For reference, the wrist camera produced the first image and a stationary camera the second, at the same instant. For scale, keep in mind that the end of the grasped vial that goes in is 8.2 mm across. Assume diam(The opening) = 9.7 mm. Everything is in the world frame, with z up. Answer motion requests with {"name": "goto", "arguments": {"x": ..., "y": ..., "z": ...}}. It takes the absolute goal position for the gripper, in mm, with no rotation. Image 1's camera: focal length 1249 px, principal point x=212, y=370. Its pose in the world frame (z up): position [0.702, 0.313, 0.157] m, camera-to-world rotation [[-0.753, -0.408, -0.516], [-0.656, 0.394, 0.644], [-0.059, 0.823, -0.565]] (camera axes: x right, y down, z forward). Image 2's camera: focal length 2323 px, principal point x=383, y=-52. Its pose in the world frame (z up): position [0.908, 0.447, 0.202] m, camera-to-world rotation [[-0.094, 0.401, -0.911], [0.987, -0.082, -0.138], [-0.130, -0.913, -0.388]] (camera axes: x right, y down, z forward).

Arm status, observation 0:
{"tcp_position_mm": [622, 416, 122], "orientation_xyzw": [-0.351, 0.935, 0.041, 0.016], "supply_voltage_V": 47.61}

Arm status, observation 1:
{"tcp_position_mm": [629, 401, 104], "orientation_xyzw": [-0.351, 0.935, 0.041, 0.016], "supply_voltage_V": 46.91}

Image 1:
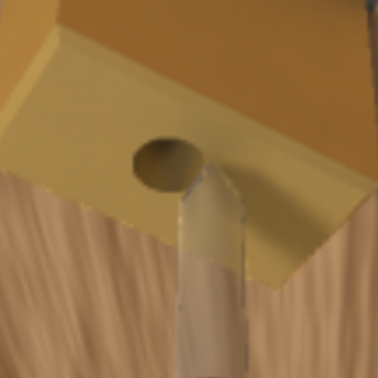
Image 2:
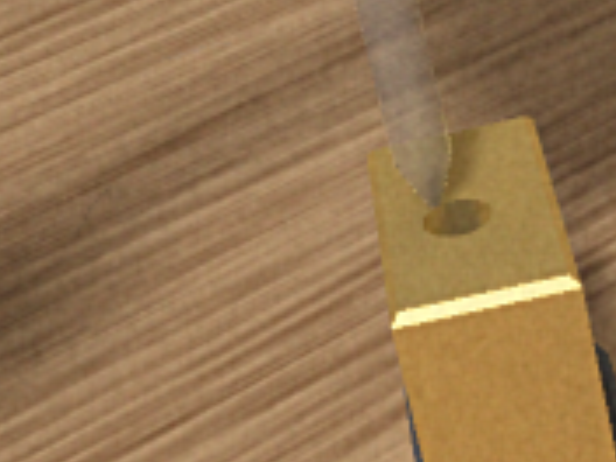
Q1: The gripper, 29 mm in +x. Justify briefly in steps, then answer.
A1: Now at [629, 401, 104]
Move by [29, 0, 0]
x: 629 + 29 = 658
y: 401 + 0 = 401
z: 104 + 0 = 104
=> {"name": "goto", "arguments": {"x": 658, "y": 401, "z": 104}}

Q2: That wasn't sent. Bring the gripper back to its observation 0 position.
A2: {"name": "goto", "arguments": {"x": 622, "y": 416, "z": 122}}

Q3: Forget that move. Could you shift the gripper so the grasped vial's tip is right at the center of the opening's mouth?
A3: {"name": "goto", "arguments": {"x": 633, "y": 405, "z": 104}}
